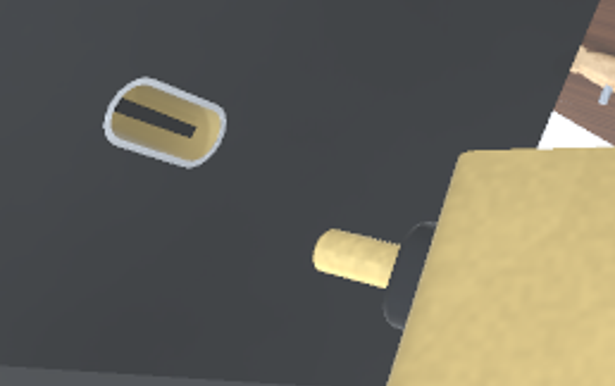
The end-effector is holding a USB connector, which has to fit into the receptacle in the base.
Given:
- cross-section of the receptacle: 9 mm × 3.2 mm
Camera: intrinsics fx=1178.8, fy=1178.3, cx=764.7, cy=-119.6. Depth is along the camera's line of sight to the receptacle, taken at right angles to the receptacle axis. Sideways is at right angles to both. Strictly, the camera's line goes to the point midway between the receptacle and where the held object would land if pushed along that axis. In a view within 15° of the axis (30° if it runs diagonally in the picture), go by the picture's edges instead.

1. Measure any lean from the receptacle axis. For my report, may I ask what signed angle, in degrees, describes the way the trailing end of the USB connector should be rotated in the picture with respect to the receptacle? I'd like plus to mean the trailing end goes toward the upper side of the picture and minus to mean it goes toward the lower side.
-6°

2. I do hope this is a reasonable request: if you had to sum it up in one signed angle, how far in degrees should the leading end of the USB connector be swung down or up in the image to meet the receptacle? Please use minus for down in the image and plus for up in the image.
+6°

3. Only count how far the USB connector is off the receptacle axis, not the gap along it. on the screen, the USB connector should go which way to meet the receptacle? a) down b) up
b

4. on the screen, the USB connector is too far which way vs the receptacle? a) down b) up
a

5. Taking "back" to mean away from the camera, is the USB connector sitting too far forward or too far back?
too far back

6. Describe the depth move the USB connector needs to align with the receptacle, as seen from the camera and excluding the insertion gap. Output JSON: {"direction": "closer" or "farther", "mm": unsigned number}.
{"direction": "closer", "mm": 12}

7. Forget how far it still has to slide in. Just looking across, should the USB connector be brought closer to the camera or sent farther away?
closer
